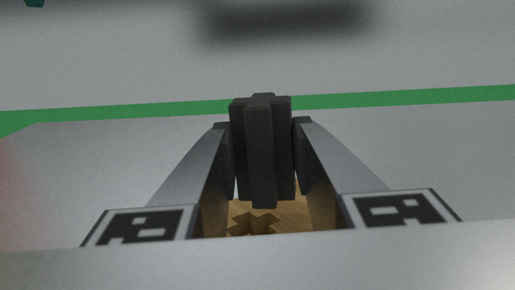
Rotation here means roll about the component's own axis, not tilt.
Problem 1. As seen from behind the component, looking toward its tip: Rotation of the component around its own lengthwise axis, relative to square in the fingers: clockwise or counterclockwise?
Clockwise
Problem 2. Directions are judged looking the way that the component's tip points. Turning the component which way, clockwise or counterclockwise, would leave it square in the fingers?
Counterclockwise
